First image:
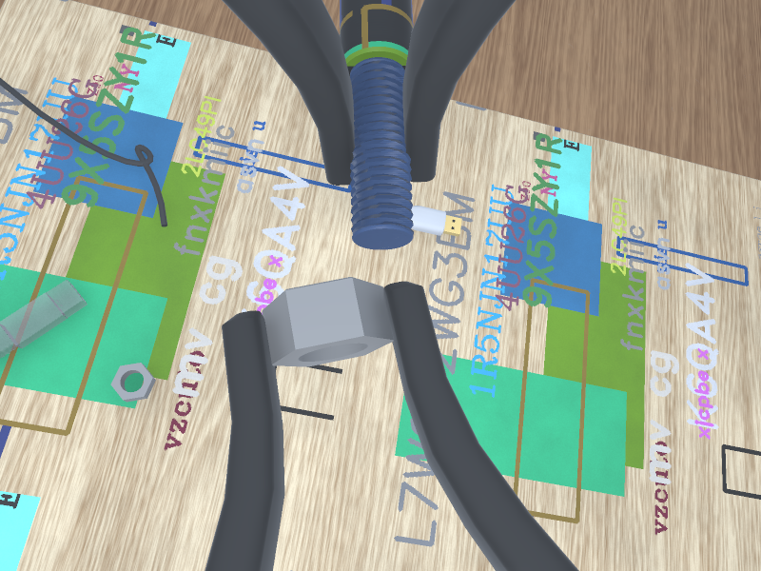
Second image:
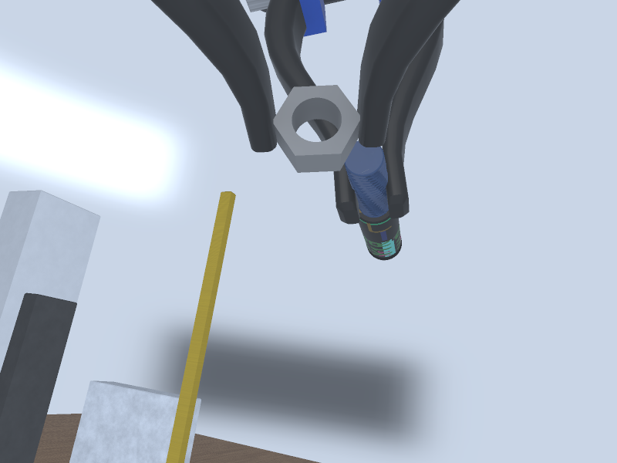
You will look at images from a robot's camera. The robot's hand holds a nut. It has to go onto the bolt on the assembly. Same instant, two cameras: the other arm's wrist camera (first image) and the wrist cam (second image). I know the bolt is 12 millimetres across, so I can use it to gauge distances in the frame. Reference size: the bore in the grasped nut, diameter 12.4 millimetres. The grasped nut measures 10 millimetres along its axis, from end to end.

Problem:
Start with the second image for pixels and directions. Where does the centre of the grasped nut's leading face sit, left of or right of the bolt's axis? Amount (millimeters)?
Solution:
Left, 11 mm
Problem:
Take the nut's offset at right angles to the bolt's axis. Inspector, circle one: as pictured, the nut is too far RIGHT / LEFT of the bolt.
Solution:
Left
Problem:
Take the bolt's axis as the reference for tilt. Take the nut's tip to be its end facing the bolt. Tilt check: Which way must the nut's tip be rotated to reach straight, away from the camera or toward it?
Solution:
The tip must be rotated 3° toward the camera.
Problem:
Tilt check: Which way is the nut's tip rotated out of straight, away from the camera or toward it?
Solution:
The tip is rotated 3° away from the camera.
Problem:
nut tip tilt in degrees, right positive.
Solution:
-10
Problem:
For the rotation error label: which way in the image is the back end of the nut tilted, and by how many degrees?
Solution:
Right, 10°
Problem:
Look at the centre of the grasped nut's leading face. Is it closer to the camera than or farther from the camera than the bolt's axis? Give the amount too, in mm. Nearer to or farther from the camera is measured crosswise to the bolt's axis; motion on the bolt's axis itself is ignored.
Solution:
Farther, 4 mm
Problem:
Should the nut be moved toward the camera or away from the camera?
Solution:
toward the camera
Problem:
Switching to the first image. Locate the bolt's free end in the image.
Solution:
[382, 239]
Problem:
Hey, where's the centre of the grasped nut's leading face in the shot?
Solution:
[323, 297]
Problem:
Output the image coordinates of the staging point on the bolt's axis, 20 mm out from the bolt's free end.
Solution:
[385, 345]
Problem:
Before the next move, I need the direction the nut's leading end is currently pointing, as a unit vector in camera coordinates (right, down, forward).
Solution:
[-0.20, -0.94, 0.27]
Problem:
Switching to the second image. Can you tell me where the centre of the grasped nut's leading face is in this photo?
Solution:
[317, 139]
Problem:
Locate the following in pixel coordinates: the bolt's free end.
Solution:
[363, 157]
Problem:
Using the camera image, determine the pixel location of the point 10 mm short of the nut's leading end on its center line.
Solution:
[316, 119]
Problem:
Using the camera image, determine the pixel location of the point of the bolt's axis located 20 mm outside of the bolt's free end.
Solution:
[354, 120]
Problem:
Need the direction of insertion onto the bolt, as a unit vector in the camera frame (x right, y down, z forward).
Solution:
[0.22, 0.30, 0.93]
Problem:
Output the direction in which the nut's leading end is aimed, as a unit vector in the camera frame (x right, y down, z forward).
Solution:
[0.04, 0.30, 0.95]
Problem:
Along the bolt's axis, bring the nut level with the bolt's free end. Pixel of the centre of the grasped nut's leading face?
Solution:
[325, 158]
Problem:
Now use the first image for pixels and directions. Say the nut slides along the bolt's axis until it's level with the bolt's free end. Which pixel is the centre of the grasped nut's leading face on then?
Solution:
[323, 238]
